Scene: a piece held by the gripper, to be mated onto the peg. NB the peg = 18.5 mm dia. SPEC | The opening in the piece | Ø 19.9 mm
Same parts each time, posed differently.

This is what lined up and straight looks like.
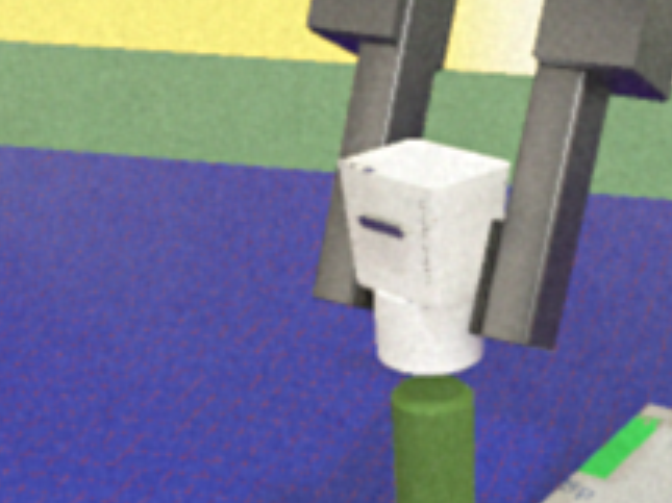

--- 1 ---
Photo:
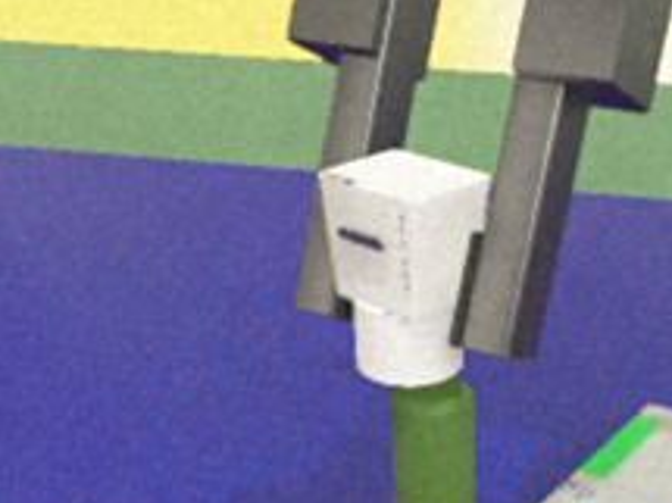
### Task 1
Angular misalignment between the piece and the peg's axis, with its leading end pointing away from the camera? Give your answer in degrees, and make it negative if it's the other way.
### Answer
0
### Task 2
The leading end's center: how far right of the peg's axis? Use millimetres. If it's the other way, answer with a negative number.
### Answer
-4
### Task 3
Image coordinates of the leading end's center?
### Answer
(410, 362)
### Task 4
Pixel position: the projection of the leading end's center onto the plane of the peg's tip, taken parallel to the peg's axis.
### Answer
(411, 389)
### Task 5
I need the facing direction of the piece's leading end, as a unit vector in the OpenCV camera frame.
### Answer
[-0.03, 0.85, 0.52]

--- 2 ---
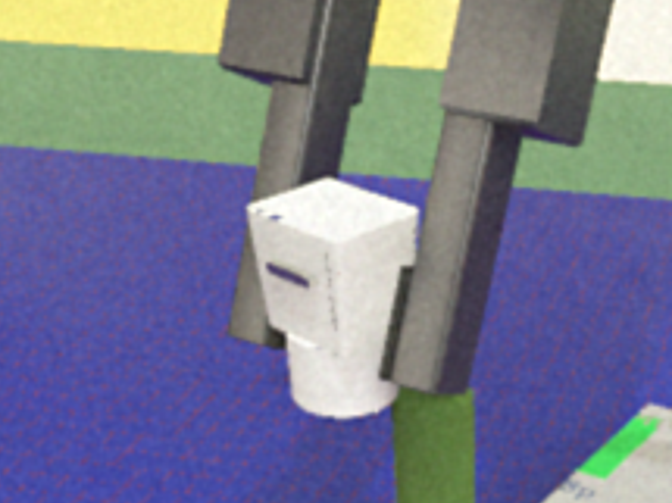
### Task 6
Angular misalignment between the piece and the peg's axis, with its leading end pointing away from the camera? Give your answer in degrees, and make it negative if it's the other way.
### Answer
3
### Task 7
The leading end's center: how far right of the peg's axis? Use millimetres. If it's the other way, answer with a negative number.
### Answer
-19
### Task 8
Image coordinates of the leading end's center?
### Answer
(345, 391)
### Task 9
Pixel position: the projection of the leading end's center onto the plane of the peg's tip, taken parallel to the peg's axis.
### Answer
(346, 393)
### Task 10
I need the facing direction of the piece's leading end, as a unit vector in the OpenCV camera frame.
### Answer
[-0.03, 0.83, 0.56]

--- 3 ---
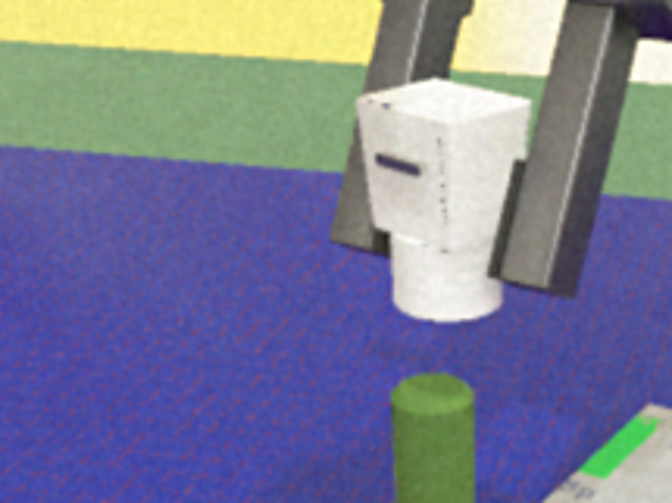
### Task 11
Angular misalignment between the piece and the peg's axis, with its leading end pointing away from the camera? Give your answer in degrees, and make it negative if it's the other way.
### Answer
0
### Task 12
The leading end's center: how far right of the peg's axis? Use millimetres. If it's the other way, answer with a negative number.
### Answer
4
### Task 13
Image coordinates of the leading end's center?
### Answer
(448, 299)
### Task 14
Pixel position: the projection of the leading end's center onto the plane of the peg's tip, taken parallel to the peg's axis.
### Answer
(450, 388)
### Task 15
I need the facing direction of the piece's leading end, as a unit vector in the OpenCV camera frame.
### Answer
[-0.02, 0.85, 0.52]

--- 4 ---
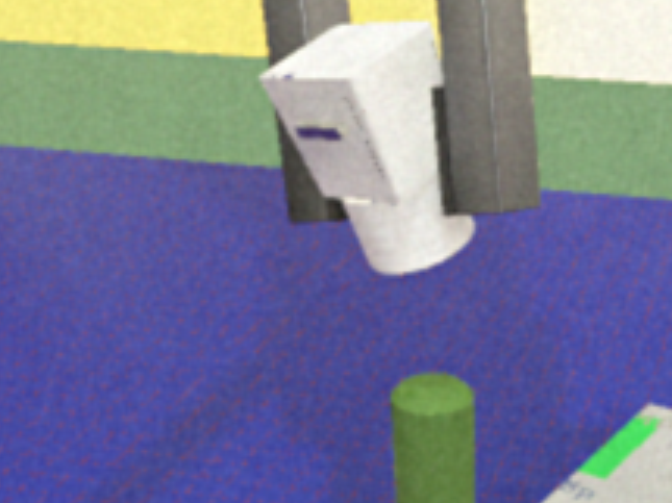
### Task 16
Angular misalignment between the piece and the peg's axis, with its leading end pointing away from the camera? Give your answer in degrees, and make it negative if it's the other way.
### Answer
6
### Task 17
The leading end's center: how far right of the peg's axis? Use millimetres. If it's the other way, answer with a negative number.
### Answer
-1
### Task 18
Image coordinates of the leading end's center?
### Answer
(421, 244)
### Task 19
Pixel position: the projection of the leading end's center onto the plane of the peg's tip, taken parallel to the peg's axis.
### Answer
(427, 390)
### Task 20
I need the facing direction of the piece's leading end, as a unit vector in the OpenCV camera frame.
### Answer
[0.29, 0.75, 0.60]

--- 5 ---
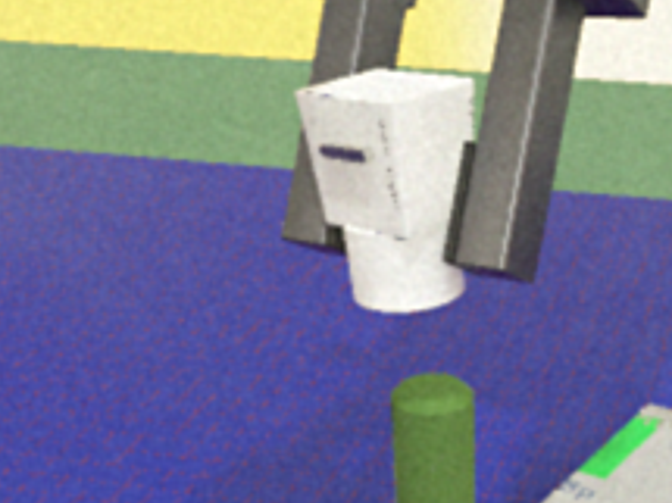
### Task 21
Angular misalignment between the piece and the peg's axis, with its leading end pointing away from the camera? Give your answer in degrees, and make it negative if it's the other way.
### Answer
-3
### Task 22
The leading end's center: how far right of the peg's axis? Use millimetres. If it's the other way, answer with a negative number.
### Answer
-4
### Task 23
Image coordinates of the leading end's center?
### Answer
(409, 292)
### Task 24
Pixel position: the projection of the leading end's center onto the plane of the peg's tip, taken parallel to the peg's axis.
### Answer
(414, 397)
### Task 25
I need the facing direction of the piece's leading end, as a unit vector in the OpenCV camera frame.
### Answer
[0.06, 0.87, 0.49]

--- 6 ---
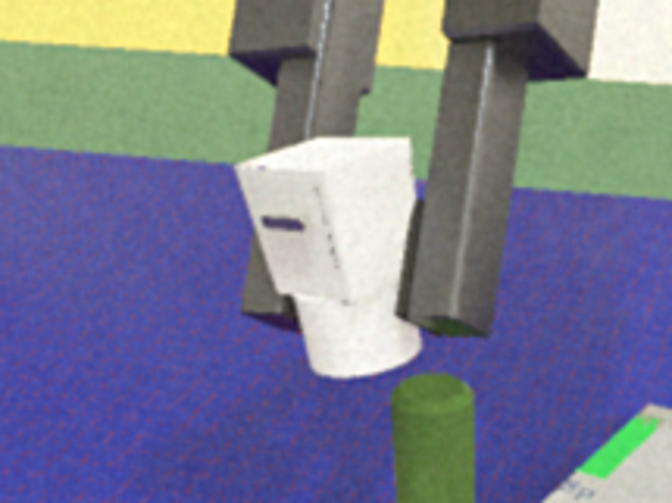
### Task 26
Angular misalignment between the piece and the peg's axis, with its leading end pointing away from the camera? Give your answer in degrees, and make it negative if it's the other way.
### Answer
-6
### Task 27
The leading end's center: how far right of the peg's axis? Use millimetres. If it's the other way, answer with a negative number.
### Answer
-13
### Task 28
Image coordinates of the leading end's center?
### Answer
(366, 355)
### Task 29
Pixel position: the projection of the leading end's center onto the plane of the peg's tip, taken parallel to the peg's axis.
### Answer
(370, 414)
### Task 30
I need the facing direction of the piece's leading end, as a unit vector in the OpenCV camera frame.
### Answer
[0.14, 0.88, 0.45]

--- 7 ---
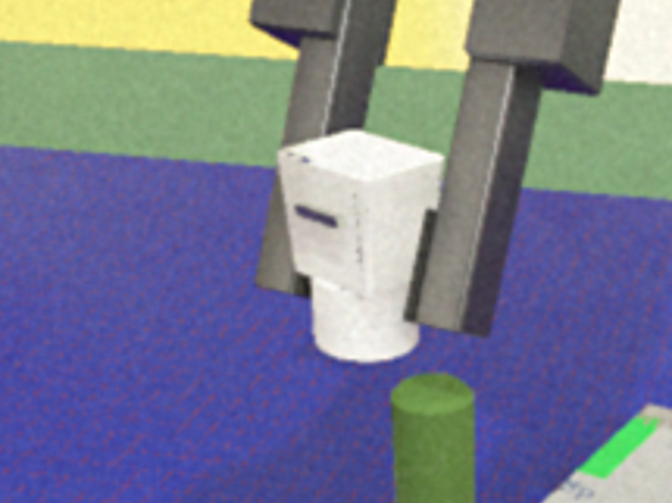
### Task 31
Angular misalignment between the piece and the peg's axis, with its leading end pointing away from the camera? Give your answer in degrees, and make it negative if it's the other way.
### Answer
1
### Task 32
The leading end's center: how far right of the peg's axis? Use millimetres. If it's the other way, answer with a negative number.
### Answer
-14
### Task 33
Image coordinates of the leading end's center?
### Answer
(367, 338)
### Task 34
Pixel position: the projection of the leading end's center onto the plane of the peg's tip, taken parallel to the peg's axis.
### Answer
(369, 371)
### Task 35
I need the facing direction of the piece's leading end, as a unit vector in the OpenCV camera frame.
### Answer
[-0.05, 0.85, 0.53]
